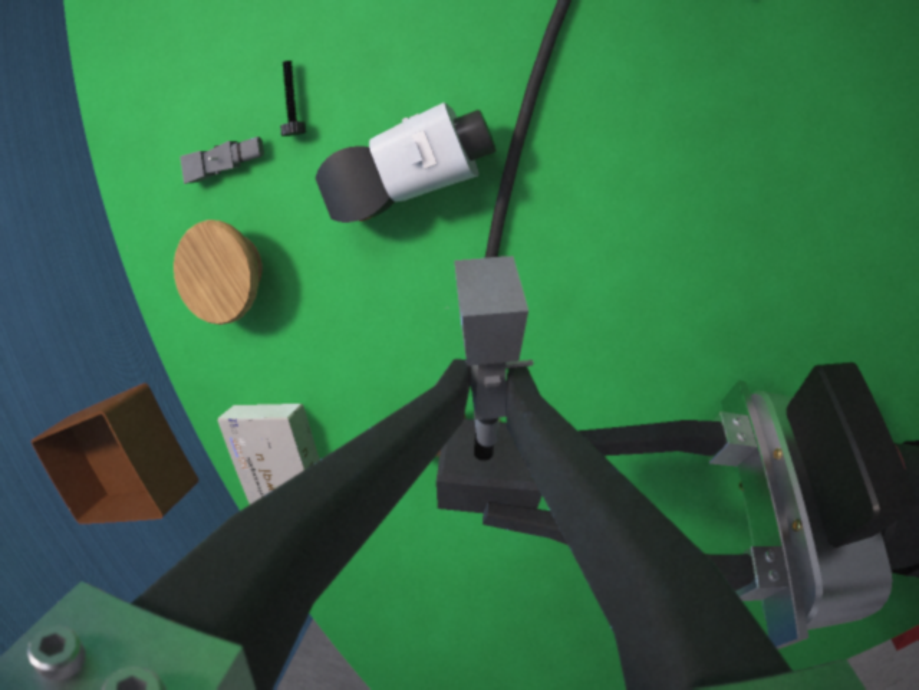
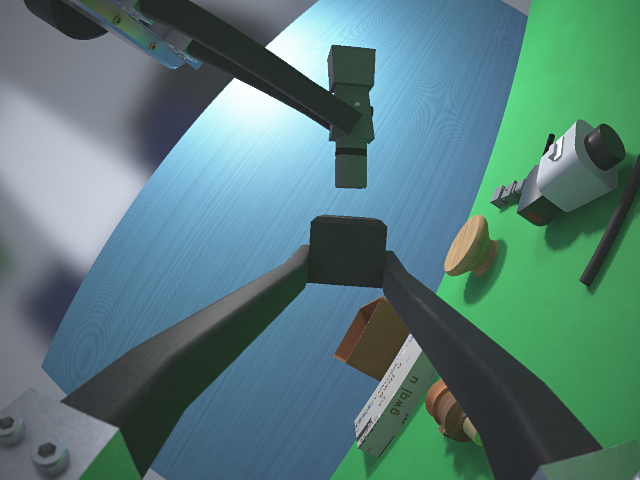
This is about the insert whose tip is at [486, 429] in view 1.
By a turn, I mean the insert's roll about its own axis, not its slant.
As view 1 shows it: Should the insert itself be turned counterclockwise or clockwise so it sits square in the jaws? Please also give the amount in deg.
12° clockwise
